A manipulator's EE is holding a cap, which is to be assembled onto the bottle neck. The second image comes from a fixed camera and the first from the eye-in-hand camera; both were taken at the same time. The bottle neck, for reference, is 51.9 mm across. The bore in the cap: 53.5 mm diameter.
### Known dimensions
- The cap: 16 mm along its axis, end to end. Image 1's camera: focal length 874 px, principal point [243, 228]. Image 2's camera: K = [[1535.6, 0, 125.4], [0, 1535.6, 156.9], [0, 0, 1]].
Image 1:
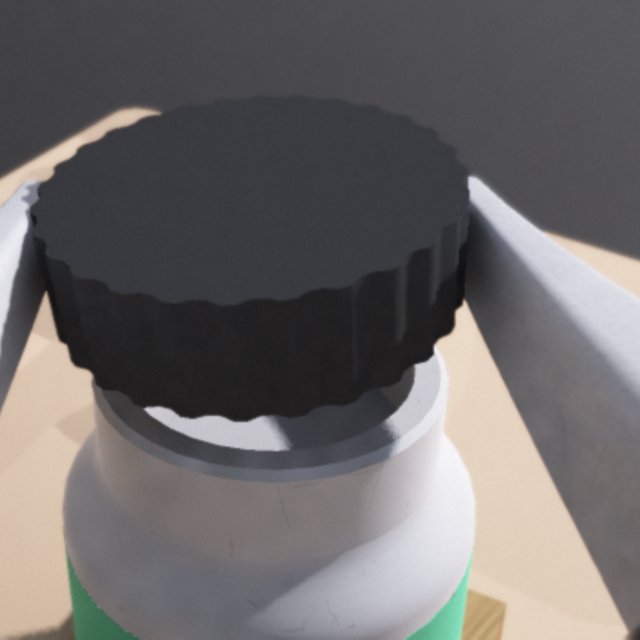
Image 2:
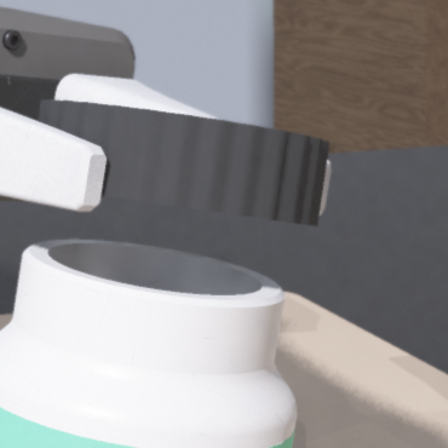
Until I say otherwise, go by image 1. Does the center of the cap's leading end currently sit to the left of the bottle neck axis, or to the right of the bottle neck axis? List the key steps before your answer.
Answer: Leading end at [256, 280], bottle neck at [269, 357]
Gap along the axis ≈ 12.7 mm
Pushed straight on, it lands at [256, 357]
Its miss has a component of 12.5 px to the left
Scale that way ≈ 6.78 px/mm
Offset = 12.5 / 6.78 = 1.8 mm
Final answer: left
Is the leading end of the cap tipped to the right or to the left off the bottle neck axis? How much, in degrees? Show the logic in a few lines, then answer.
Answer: Leading end at [256, 280]
10 mm back along its center line: [251, 219]
If it were straight, that would be at [257, 215]
The difference has a component of 5.8 px to the left
At about 7.34 px/mm, that's 5.8 / 7.34 = 0.8 mm
Its tail end leans asin(0.8 / 10) = 5° that way, so its leading end points to the right
Final answer: 5° right
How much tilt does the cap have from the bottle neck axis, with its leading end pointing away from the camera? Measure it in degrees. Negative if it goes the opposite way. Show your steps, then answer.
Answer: If it were straight, the cap would be seen about 62° from end-on
It's seen about 56° from end-on
Its tail end leans 62 - 56 = 6° nearer to the camera, so its leading end points further from the camera
Final answer: +6
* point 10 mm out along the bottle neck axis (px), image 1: [269, 298]
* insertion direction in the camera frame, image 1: [0.00, 0.91, 0.41]
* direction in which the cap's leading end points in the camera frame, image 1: [0.08, 0.86, 0.51]
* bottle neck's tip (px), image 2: [154, 268]
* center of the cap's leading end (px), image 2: [172, 204]
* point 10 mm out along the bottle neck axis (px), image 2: [162, 218]
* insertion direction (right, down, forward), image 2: [-0.15, 0.98, 0.11]
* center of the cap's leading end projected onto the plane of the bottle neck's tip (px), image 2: [162, 268]
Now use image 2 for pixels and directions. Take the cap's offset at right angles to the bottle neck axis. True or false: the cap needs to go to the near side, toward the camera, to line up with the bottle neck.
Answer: True
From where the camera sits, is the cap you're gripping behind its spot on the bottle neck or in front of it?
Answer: Behind
